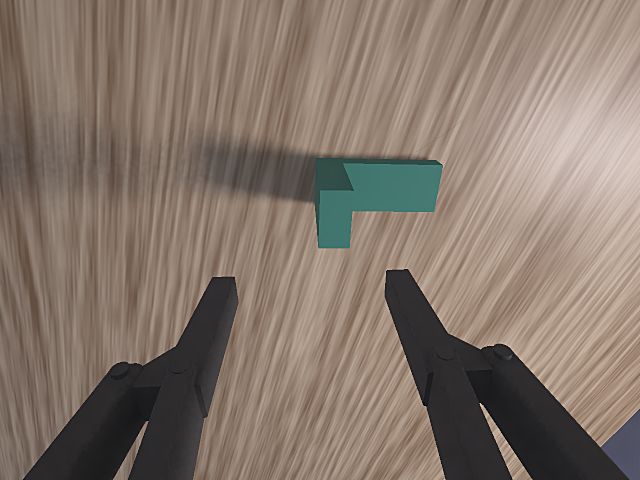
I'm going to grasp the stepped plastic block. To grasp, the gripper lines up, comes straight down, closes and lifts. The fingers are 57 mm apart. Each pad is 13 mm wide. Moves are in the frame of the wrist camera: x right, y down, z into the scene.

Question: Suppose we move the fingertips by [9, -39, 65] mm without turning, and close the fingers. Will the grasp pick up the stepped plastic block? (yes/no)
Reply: yes

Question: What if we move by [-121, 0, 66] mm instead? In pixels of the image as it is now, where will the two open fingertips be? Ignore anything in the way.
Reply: [53, 273] and [153, 269]

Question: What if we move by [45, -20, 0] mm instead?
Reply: [354, 238] and [501, 232]

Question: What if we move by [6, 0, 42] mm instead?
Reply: [268, 278] and [380, 273]

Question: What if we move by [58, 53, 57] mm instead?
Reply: [367, 371] and [470, 366]
